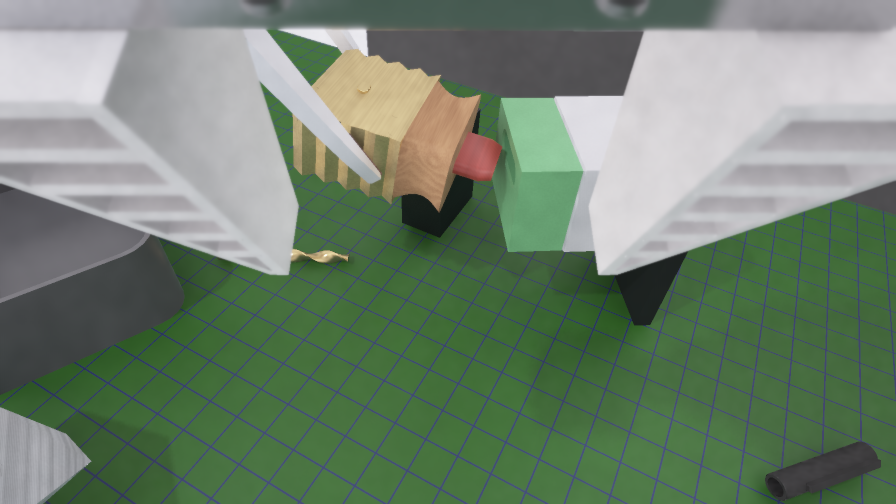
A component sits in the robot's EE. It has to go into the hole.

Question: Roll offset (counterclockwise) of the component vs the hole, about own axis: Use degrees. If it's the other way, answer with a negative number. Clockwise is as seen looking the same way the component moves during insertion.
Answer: 0

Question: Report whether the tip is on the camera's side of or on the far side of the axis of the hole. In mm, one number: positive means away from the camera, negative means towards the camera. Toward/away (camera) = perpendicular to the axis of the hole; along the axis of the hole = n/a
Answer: 2.3

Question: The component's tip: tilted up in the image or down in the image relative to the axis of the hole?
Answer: down

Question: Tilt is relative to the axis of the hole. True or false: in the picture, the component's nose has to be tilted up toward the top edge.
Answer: True

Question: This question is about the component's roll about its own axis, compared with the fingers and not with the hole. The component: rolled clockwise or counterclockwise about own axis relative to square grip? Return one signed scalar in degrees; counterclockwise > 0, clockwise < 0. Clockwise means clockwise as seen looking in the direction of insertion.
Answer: -2

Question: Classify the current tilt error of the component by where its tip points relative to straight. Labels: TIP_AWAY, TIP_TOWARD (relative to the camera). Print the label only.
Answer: TIP_TOWARD

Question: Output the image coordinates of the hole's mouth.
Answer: x=508, y=157

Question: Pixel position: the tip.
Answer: x=496, y=163

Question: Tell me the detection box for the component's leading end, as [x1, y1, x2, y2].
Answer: [490, 144, 503, 183]

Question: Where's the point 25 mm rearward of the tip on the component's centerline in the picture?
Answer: x=442, y=145

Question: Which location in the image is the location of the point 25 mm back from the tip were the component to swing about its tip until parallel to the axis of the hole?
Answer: x=439, y=164

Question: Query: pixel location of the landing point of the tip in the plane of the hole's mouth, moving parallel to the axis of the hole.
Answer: x=507, y=163

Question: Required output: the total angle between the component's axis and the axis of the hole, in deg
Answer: 21
